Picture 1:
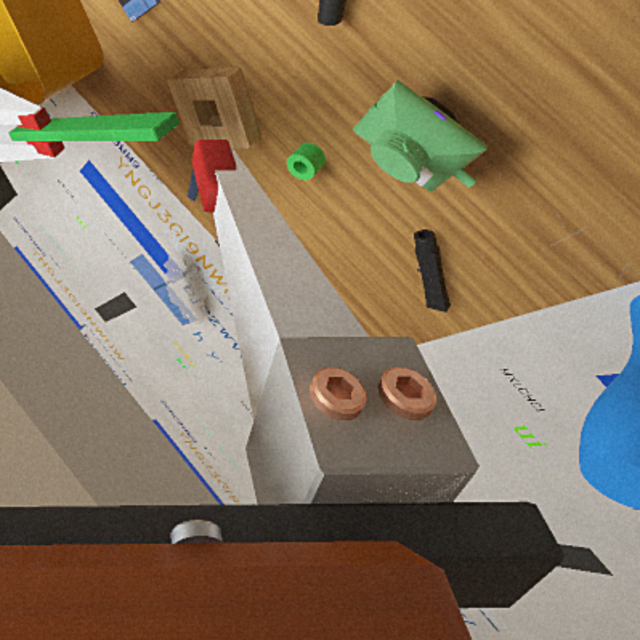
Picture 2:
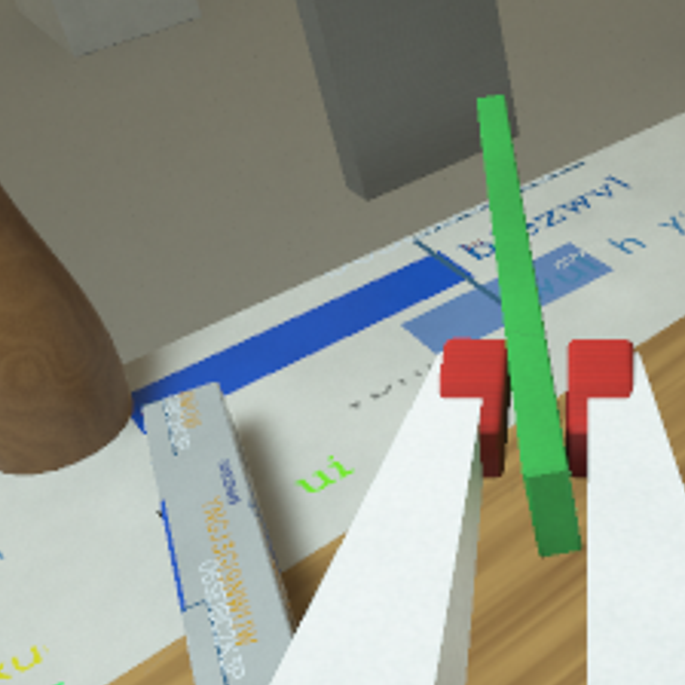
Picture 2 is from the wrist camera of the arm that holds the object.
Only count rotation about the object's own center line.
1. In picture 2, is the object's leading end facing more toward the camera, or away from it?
away

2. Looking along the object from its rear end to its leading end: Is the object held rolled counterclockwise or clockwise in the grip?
counterclockwise

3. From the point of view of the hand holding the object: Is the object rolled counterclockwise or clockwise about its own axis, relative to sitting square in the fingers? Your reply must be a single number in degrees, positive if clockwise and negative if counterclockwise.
-7
